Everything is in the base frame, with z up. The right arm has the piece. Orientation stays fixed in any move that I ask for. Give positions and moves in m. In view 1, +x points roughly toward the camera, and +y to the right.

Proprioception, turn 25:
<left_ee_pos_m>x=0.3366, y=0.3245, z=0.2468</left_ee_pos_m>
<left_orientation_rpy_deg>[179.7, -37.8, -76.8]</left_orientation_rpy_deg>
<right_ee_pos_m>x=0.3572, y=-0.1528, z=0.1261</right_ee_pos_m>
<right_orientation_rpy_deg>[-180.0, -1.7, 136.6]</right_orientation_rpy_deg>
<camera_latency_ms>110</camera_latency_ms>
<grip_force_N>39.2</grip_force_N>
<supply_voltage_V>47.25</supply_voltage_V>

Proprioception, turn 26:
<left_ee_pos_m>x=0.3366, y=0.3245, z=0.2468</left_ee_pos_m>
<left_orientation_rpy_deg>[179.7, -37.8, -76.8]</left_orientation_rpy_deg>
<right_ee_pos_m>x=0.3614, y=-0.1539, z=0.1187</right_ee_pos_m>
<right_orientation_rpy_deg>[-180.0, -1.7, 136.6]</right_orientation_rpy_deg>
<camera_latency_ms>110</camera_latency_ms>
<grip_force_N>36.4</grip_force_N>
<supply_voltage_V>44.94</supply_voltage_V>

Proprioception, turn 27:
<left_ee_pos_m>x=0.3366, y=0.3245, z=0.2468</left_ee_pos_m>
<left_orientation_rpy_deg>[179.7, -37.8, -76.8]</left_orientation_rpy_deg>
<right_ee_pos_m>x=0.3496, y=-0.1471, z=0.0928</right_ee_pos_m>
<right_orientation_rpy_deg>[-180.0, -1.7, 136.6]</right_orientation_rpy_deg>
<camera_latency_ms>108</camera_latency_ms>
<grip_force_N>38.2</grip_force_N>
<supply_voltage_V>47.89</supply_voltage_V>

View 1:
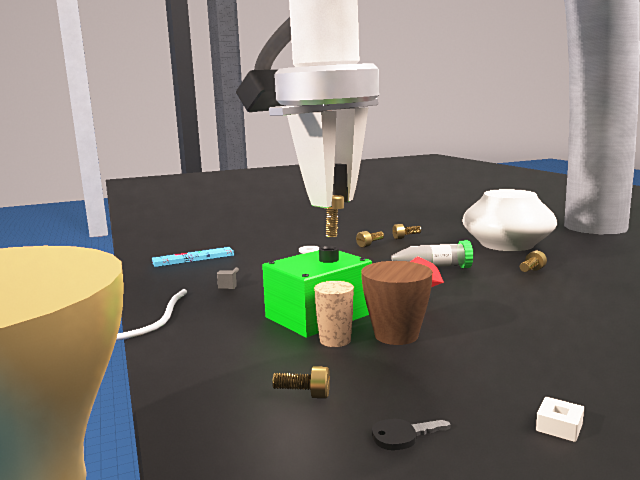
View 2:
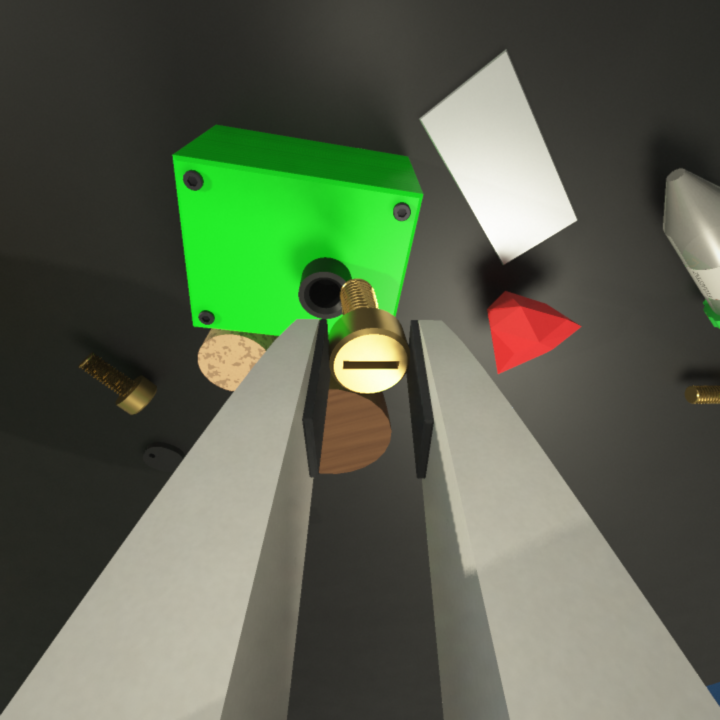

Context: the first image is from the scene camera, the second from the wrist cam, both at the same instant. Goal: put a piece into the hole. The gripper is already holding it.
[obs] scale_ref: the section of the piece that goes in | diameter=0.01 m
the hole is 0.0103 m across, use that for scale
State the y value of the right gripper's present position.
-0.1471 m
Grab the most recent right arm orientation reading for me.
[-180.0, -1.7, 136.6]
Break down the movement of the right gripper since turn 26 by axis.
x=-0.0118, y=0.0068, z=-0.0259
